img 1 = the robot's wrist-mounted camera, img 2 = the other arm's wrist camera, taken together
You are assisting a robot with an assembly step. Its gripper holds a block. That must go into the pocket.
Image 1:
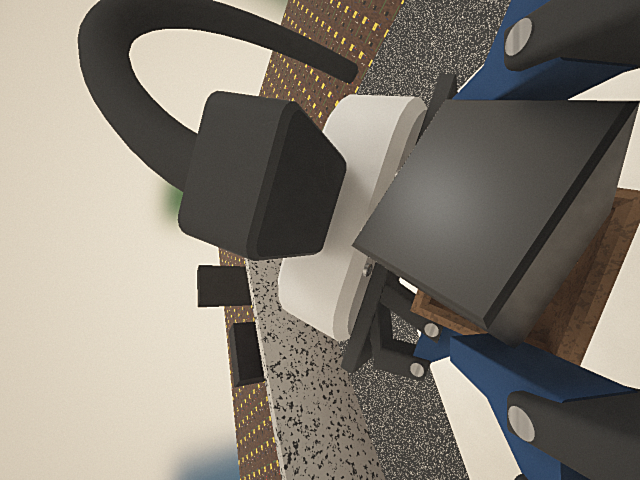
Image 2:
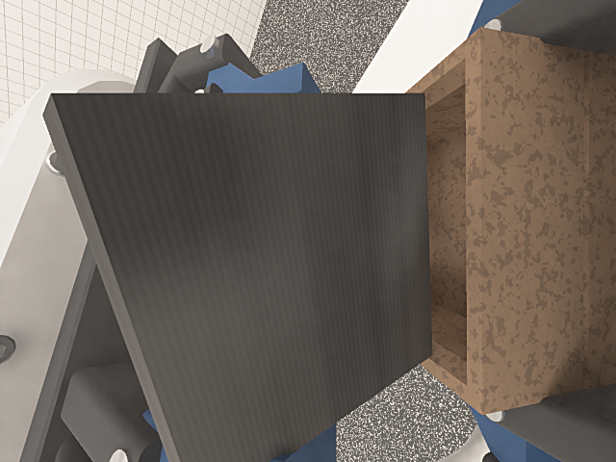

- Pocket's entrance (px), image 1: [510, 261]
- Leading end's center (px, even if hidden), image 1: [496, 255]
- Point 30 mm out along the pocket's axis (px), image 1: [523, 257]
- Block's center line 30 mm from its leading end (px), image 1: [467, 202]
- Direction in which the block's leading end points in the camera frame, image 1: [0.63, 0.37, 0.69]
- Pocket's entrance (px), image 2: [392, 225]
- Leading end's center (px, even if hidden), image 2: [363, 225]
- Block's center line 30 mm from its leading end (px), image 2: [188, 277]
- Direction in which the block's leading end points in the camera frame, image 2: [0.86, -0.24, 0.44]
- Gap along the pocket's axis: 8.2 mm
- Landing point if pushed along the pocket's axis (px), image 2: [403, 224]
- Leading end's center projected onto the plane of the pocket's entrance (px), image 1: [495, 257]
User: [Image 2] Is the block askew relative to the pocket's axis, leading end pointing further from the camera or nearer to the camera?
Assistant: Further
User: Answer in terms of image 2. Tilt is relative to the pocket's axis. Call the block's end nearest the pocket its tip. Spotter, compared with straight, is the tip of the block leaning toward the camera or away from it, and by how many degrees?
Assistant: Away from the camera, 15°
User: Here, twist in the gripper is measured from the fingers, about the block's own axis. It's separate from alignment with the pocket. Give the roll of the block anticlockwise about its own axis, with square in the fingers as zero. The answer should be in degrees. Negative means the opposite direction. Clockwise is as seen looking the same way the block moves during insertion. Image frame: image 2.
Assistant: -25
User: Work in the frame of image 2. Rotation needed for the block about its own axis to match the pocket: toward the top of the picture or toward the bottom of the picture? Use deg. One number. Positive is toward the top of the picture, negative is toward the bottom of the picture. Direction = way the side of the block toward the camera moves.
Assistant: 10
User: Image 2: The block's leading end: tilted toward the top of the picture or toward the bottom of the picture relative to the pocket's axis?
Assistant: Up
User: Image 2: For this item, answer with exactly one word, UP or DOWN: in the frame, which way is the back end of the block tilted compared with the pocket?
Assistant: DOWN
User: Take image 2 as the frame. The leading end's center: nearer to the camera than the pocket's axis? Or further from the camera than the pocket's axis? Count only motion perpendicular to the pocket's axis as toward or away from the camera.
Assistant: Nearer
